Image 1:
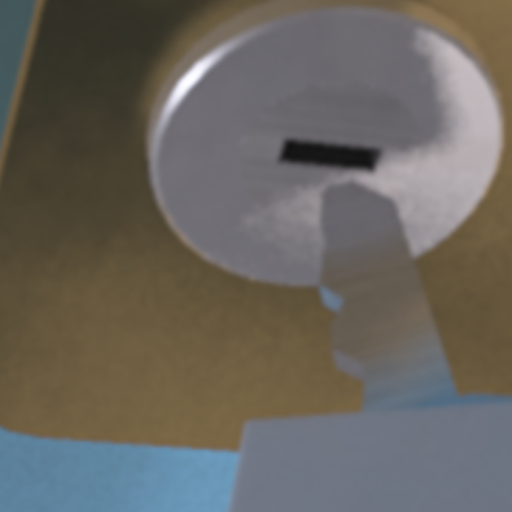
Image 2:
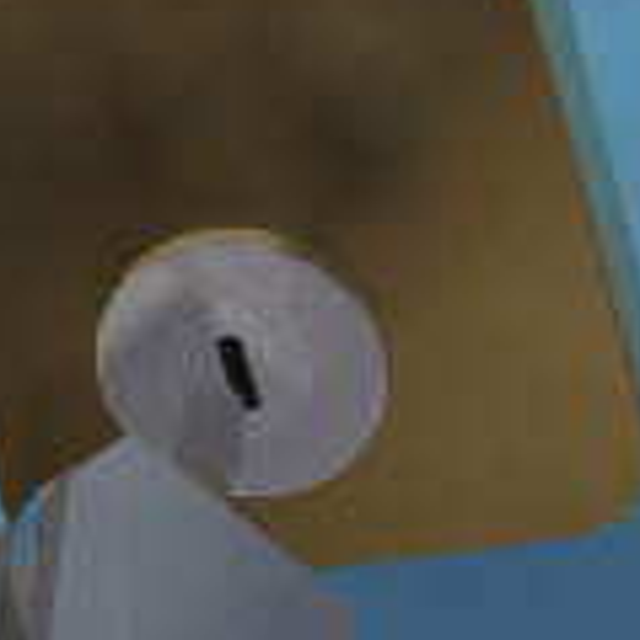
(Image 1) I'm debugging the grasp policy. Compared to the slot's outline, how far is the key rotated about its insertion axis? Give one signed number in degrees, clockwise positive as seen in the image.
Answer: -26°
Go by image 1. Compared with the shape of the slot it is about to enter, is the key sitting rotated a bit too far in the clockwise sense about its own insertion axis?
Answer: No
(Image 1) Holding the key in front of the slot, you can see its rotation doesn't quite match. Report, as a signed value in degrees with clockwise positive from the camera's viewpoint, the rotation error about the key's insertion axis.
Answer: -26 degrees
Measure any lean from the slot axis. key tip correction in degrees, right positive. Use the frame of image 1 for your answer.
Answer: 3
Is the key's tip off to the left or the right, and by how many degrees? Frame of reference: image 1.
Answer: The left, 3°
